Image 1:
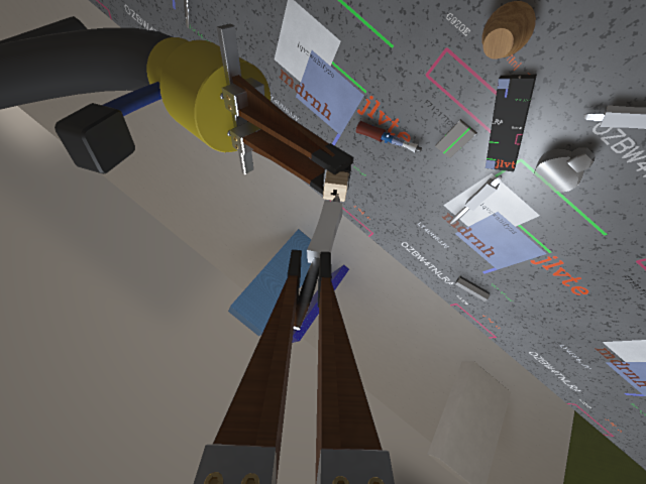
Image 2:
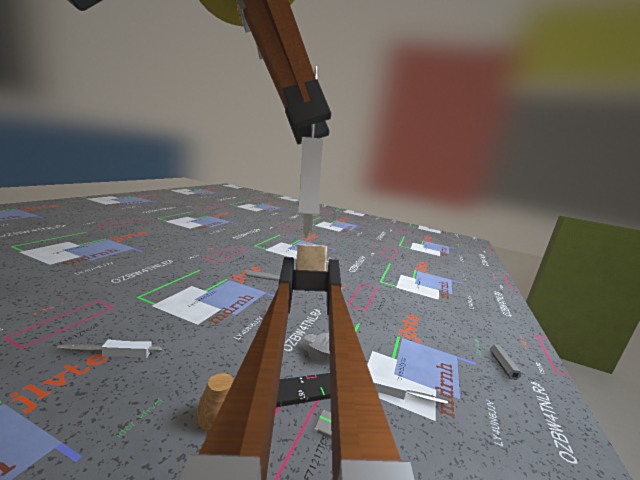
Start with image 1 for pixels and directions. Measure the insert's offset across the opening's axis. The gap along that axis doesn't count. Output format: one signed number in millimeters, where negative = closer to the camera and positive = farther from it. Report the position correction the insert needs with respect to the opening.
3
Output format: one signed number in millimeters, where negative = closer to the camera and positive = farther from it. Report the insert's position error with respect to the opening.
-3
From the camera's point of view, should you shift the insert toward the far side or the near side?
The far side
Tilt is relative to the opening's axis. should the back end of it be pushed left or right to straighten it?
right
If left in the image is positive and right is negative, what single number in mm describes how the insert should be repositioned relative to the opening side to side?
+2 mm
